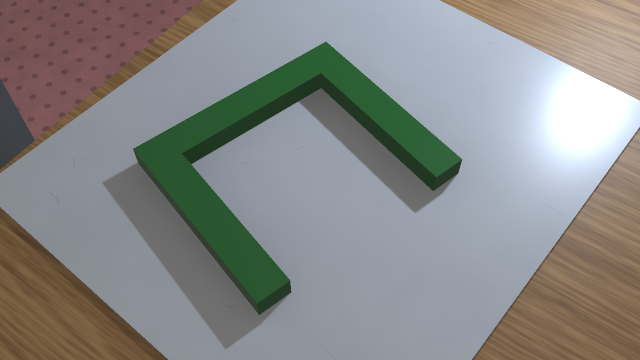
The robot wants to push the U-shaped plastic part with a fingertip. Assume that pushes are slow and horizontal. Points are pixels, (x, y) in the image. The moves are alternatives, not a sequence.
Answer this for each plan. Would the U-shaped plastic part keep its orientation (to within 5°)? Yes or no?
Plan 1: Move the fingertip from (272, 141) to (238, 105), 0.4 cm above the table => Yes
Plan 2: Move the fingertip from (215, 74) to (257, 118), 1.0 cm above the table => Yes
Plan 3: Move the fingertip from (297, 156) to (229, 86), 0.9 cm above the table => Yes
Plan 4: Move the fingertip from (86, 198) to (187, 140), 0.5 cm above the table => No
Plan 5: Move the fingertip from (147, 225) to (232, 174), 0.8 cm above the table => Yes
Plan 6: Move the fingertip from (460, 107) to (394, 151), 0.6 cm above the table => No
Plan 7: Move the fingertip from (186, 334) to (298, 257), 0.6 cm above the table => No
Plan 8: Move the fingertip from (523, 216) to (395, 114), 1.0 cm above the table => No
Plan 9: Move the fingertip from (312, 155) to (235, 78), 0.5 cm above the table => No
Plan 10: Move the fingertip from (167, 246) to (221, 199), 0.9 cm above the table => Yes
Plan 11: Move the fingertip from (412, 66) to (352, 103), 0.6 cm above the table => Yes
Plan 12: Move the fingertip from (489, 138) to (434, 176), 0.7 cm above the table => No
